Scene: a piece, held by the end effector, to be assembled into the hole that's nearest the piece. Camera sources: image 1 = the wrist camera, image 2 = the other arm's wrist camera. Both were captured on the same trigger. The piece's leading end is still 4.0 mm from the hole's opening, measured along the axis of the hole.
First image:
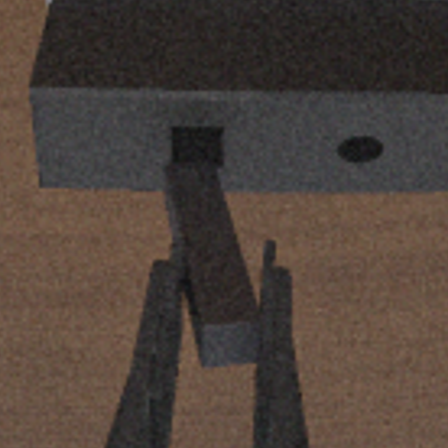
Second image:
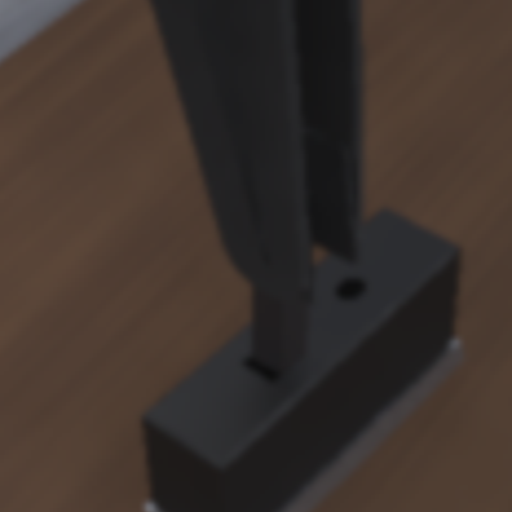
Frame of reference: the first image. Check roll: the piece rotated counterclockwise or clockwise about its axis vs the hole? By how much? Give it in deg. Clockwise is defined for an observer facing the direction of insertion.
Clockwise, 1°
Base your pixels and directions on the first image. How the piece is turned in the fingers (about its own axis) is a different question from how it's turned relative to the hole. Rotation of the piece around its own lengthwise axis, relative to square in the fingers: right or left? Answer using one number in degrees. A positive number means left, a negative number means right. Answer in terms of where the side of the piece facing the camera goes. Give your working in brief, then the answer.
Across its leading end, its midline runs from (164, 183) to (213, 179)
Square in the fingers, that would run from (164, 183) to (213, 179)
So it's rolled about 0°
=> 0
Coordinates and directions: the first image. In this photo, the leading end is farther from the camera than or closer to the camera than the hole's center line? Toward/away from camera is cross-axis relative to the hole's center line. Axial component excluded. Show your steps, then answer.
The first image: leading end at (188, 181), hole at (197, 148)
The second image: leading end at (278, 357), hole at (270, 360)
Let g be the gap along the axis, d the offset away from the first image's camera, and s the offset to the right in the first image
s ≈ -1.2 mm
In the first image it looks 5.0 mm out along the axis: 0.64 g + 0.77 d = 5.0
In the second image it looks 0.6 mm out along the axis: 0.68 g - 0.48 d + 0.55 s = 0.6
Solving: g = 4.1 mm, d = 3.1 mm
=> Farther
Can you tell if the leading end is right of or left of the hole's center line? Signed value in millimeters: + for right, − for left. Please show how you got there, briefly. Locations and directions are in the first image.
Leading end at (188, 181), hole at (197, 148)
Gap along the axis ≈ 4.0 mm
Pushed straight in, it lands at (189, 163)
Its miss has a component of 7.7 px left
Scale that way ≈ 6.6 px/mm
Offset = 7.7 / 6.6 = 1.2 mm
=> -1.2
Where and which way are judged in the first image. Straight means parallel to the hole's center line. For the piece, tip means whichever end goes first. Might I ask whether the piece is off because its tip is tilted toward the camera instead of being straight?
No
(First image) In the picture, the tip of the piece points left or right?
left
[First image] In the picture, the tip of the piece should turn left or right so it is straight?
right
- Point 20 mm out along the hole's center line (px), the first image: (196, 242)
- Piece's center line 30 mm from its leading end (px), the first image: (225, 320)
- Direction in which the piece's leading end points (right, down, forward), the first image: [-0.19, -0.45, 0.87]
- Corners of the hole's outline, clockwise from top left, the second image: (241, 362), (267, 339), (299, 358), (272, 382)
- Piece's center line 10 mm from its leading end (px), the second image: (279, 312)
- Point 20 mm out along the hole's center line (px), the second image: (268, 283)
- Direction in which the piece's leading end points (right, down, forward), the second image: [0.10, 0.76, 0.65]
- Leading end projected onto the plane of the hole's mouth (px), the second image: (279, 372)
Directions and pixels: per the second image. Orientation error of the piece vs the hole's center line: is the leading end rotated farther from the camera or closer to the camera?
Closer
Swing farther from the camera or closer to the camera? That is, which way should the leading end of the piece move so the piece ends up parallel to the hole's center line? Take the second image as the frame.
Farther
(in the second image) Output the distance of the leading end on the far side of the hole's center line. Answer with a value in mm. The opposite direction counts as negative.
-2.9
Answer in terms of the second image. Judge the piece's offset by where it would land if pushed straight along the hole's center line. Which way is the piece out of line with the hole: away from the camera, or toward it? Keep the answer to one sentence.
It is out of line toward the camera.
